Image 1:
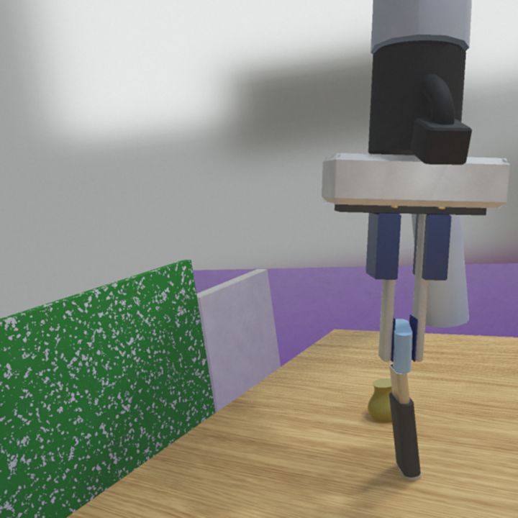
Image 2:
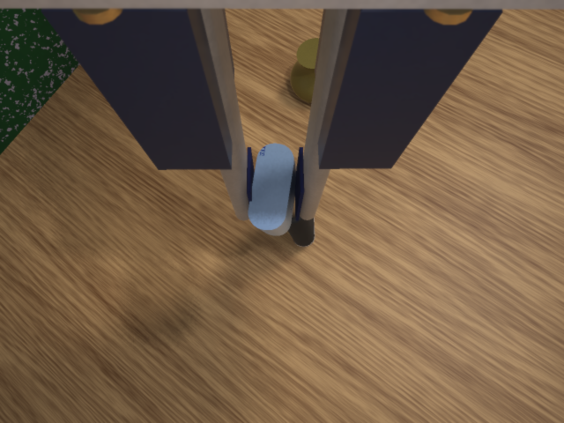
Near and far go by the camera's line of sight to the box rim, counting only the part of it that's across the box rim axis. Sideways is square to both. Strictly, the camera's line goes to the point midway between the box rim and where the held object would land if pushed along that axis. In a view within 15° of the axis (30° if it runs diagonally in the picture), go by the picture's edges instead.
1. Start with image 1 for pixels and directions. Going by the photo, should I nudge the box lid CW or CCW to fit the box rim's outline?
Nudge it 10° CCW.
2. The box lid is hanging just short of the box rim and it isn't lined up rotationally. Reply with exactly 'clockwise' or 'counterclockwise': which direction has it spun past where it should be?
clockwise
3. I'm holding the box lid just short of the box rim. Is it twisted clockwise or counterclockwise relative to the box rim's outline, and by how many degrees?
Clockwise, 10 degrees.
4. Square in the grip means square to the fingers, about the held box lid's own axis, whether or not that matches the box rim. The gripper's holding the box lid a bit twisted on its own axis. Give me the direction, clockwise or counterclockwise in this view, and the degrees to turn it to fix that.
Counterclockwise, 9°
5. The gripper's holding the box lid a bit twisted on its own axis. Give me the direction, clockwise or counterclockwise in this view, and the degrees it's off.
Clockwise, 9°
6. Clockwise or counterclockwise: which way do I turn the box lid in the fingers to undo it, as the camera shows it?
counterclockwise
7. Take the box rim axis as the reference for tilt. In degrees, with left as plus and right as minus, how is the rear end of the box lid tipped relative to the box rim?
-6°
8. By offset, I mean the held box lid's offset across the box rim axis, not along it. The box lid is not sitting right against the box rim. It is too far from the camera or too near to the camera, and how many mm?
Too near to the camera, by 14 mm.
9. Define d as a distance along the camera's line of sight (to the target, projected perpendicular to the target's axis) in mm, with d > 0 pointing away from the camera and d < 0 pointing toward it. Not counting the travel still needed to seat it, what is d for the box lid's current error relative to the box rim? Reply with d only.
-14
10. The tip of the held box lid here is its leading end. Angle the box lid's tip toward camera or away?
toward
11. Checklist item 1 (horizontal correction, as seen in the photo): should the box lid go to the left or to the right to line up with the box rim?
Left
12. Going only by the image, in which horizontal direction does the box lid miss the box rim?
Rightward
